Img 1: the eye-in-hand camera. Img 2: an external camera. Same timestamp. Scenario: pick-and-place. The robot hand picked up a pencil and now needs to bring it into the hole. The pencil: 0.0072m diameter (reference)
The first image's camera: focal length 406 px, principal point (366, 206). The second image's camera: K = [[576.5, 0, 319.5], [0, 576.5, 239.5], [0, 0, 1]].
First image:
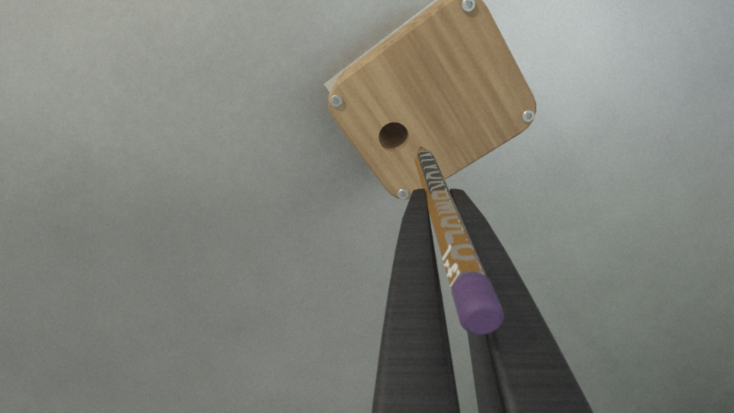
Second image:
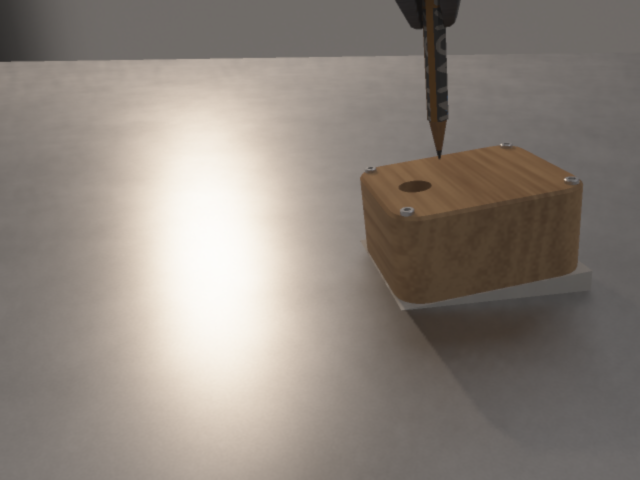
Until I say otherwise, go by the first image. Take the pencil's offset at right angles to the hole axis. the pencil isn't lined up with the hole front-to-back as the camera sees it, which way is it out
back, away from the camera
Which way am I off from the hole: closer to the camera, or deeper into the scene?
Deeper into the scene.
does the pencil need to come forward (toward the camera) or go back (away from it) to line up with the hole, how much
forward, 4 mm
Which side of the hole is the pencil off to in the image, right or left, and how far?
Right, 9 mm
